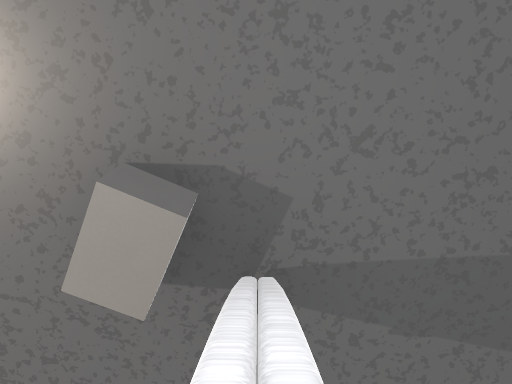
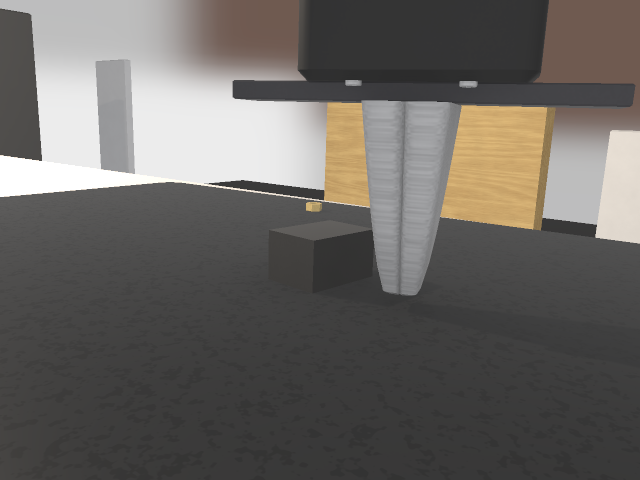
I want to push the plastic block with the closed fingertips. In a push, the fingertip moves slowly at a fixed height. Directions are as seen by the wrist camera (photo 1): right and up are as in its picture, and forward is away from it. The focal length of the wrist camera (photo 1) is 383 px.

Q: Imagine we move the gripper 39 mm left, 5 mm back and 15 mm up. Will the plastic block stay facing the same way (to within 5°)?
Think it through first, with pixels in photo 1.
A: The push goes from [257, 290] to [127, 244].
In photo 1, it goes mostly left.
The center of mass is at [133, 239]. Projected to the push's height, it's at [138, 232].
The push's line passes below the center of mass.
Pushing left, below the center of mass, turns it clockwise.
Answer: No.
